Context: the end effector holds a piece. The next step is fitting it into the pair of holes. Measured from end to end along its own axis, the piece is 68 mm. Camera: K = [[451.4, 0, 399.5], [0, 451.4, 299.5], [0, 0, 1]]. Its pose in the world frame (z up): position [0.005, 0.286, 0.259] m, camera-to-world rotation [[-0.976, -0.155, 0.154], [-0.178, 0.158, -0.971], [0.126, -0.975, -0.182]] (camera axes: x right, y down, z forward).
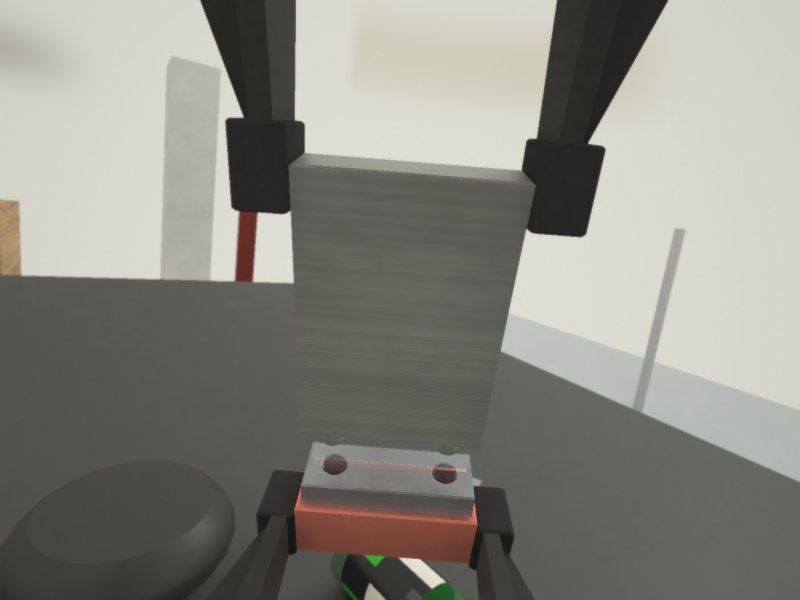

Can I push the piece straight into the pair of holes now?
Yes. It's lined up and straight, so push it straight in.
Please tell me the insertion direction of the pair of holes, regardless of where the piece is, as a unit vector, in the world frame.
[0.00, -0.30, -0.95]
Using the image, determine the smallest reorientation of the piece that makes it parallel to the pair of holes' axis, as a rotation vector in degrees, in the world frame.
[0, 0, 0]
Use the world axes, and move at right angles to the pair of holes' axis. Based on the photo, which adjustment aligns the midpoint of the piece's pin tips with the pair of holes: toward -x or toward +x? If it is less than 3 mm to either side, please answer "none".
none
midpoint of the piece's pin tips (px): (389, 444)
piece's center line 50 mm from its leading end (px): (404, 260)
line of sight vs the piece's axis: 44°
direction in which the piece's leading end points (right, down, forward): [-0.07, 0.88, 0.47]
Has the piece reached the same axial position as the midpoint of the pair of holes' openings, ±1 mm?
no
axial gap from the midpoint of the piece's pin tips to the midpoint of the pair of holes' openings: 9 mm
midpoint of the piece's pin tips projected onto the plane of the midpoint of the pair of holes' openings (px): (387, 469)
